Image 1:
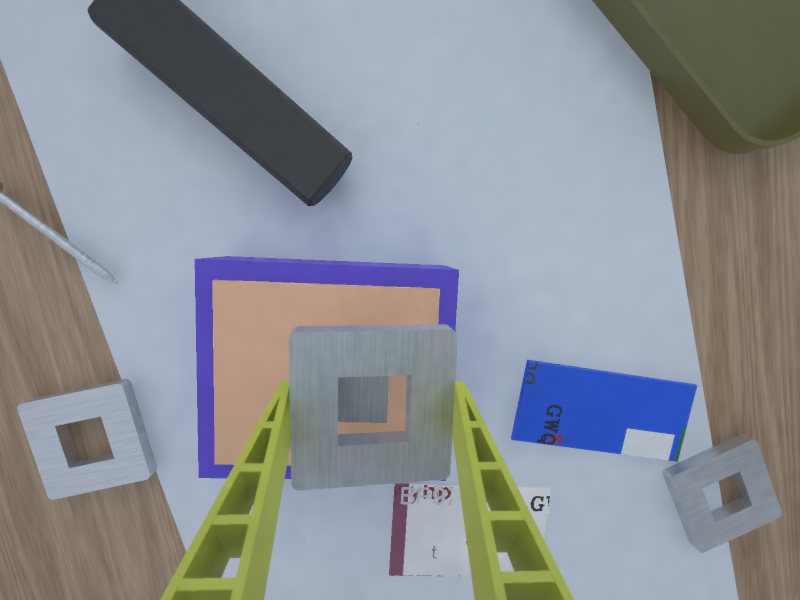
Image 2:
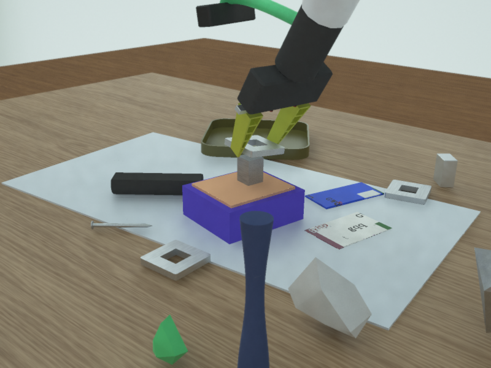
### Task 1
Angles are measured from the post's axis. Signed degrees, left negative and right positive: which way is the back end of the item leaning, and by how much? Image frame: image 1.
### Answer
+6.6°

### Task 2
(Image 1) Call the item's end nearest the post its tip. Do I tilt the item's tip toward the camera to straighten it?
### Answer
No.

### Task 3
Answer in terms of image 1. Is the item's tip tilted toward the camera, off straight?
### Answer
Yes.

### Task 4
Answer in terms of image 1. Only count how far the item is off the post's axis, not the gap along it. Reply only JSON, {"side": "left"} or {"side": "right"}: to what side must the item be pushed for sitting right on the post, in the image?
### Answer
{"side": "left"}

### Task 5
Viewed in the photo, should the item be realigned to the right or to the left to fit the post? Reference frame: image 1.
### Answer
Left

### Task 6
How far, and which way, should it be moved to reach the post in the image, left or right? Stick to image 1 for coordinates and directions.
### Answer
5.4 mm left
